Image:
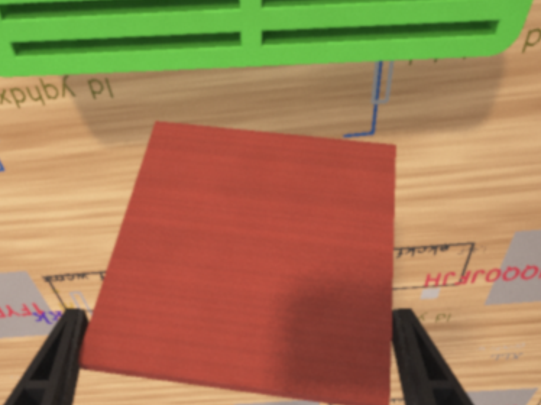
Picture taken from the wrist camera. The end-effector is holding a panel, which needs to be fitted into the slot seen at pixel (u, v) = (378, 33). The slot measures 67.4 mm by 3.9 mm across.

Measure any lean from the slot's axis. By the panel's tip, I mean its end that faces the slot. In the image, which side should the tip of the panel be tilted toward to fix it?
Left

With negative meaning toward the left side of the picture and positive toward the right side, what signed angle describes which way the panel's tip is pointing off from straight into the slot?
+11°

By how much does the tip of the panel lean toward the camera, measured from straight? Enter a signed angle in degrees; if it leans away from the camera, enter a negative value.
5°

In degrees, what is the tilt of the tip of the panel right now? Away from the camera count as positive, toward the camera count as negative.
-5°

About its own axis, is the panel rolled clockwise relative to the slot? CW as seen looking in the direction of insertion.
Yes

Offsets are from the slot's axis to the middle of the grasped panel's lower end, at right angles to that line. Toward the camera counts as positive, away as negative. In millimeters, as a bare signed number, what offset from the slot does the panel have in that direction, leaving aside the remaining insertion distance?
-4.5

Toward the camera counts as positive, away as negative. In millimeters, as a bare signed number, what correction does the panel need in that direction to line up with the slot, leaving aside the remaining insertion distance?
4.5
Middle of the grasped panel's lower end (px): (273, 137)
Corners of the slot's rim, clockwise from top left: (261, 31), (500, 20), (495, 35), (261, 45)
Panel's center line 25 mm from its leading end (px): (261, 204)
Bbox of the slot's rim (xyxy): [261, 20, 500, 45]
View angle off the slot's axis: 27°
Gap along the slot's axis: 28.5 mm
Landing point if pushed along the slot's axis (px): (269, 83)
